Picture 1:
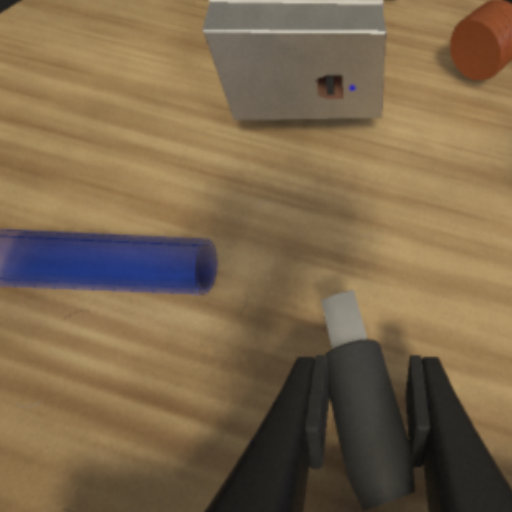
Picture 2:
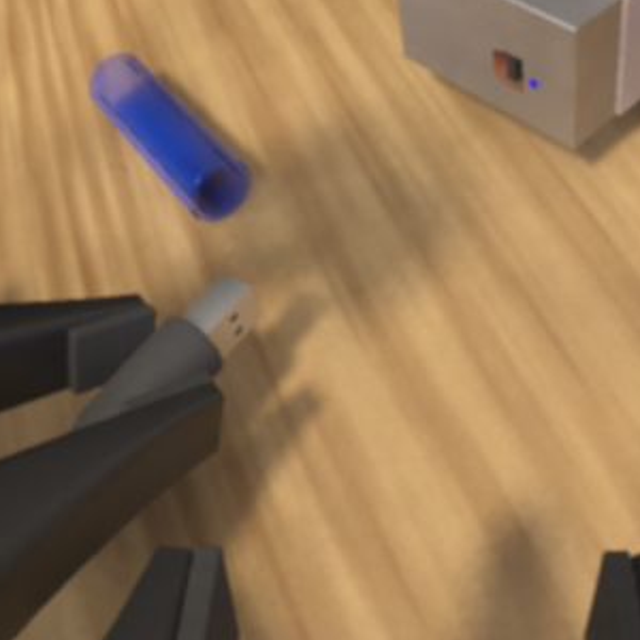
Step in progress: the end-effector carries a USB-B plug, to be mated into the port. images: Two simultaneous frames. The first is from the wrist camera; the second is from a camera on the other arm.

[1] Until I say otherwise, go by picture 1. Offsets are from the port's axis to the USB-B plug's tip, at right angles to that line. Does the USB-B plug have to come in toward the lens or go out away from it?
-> in
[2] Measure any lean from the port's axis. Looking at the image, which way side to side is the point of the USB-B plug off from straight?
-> Left
